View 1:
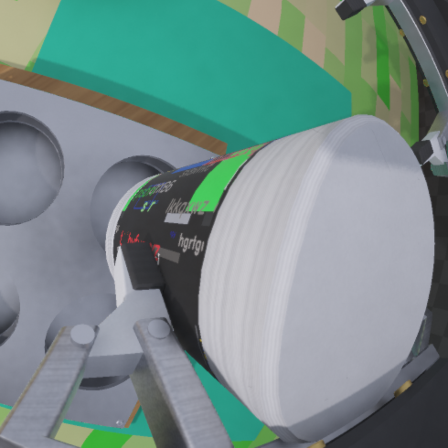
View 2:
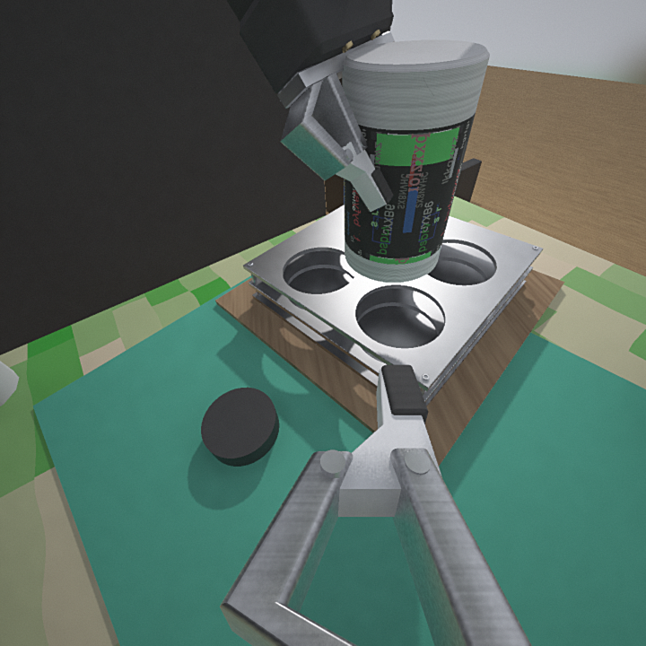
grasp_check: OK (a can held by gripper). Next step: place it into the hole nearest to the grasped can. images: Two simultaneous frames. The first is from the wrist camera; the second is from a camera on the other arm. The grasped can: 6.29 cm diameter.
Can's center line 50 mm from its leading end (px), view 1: (229, 256)
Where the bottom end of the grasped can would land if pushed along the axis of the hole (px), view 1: (138, 234)
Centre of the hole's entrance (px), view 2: (399, 313)
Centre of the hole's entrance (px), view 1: (145, 211)
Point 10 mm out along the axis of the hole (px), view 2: (400, 304)
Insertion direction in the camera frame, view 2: [0.06, 0.67, 0.74]
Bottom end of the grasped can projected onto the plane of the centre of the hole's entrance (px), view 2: (384, 304)
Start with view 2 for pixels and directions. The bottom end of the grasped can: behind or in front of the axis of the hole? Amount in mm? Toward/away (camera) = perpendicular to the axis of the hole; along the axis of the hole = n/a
Behind, 7 mm
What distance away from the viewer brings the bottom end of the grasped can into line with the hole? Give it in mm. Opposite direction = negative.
-7
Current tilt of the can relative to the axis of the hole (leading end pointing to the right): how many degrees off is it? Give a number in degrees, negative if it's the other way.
0
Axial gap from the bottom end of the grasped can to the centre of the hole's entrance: 48 mm
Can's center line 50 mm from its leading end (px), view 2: (398, 183)
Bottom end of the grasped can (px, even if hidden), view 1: (169, 242)
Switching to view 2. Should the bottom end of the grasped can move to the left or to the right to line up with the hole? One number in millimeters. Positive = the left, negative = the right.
-12
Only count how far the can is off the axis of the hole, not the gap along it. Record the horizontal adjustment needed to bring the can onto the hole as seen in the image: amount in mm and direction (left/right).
12 mm right
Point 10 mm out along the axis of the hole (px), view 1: (151, 211)
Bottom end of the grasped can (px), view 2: (390, 255)
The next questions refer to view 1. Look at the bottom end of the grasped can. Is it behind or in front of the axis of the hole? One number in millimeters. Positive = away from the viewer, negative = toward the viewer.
-3
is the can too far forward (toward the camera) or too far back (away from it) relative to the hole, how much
too far forward, 3 mm
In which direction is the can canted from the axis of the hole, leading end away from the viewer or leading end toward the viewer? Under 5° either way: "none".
none
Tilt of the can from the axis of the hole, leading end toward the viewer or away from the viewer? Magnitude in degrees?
0°
